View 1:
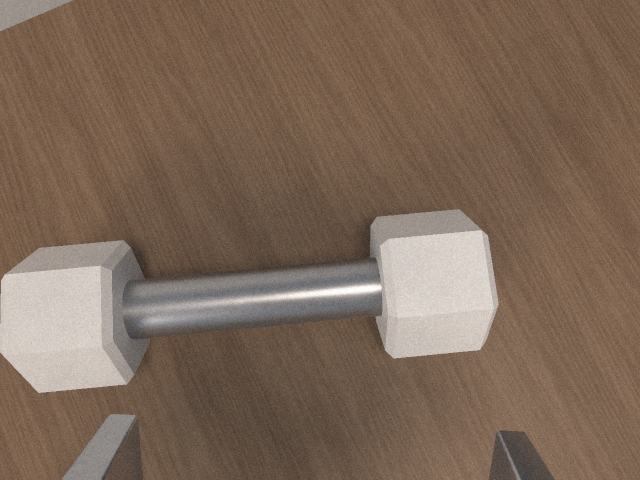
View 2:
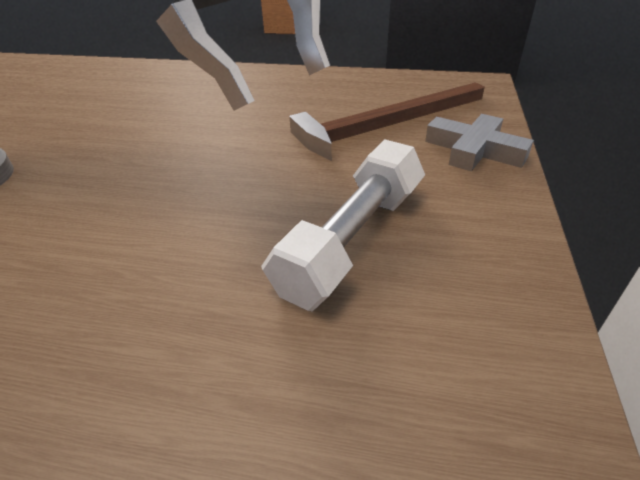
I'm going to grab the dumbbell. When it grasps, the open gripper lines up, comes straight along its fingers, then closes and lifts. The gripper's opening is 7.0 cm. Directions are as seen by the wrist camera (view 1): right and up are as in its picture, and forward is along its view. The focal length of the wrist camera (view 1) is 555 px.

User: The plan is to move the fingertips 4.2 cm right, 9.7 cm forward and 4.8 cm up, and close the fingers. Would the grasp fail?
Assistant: Yes.
